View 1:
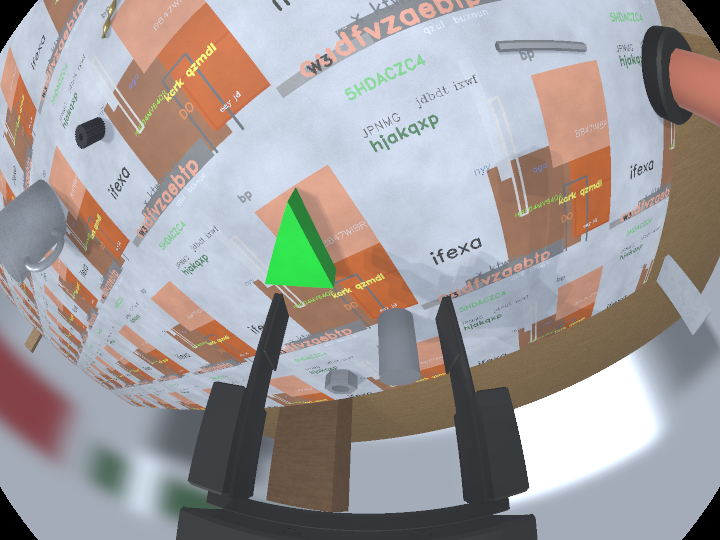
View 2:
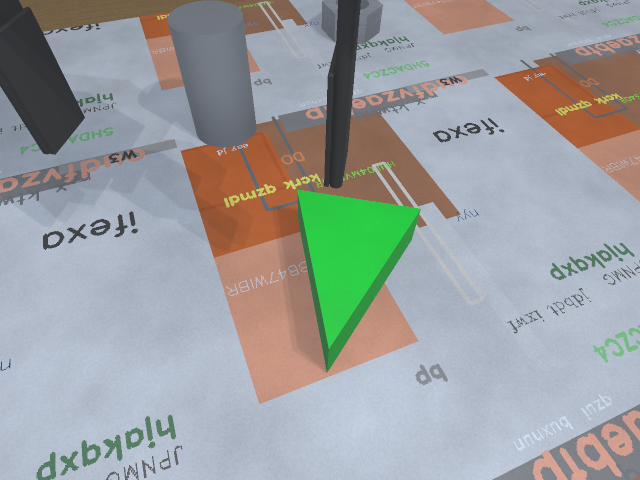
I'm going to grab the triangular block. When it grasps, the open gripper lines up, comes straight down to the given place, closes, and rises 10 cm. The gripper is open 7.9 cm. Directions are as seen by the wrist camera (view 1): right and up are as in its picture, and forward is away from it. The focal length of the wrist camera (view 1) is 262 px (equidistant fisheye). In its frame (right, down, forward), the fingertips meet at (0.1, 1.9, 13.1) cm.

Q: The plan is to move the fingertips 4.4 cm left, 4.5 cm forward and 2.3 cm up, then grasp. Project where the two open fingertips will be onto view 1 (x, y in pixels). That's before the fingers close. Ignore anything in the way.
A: (246, 262) and (355, 264)

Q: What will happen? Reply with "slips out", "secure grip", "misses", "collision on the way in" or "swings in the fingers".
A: misses

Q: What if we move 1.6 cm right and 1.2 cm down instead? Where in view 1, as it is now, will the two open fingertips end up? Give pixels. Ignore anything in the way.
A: (316, 329) and (465, 329)

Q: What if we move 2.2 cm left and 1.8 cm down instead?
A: (248, 336) and (395, 343)

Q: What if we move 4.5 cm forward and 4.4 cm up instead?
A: (304, 232) and (419, 234)

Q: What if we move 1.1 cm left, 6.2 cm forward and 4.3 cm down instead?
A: (296, 349) and (398, 352)
